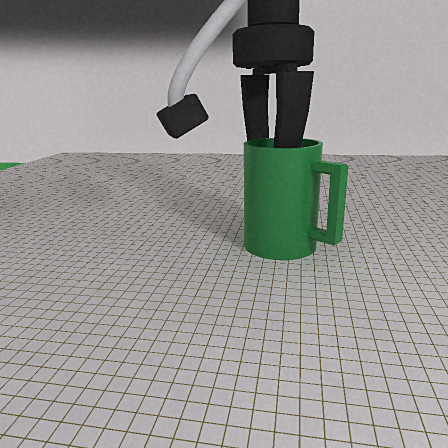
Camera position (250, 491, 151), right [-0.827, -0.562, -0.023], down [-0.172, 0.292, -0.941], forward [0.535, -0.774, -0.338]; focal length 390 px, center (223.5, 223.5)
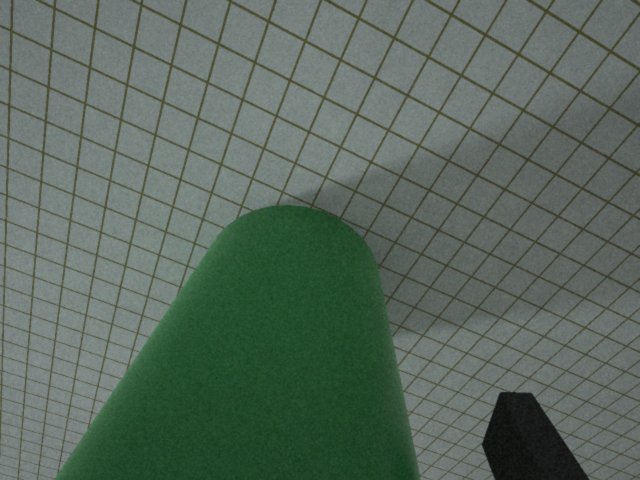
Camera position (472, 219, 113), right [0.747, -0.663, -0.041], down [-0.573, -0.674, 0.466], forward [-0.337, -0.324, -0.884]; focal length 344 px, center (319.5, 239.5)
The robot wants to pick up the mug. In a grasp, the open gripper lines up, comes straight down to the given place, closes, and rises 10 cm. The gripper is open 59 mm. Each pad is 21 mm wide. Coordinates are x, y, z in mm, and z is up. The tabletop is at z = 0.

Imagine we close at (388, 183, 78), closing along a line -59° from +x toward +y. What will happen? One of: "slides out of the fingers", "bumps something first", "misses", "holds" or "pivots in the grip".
holds
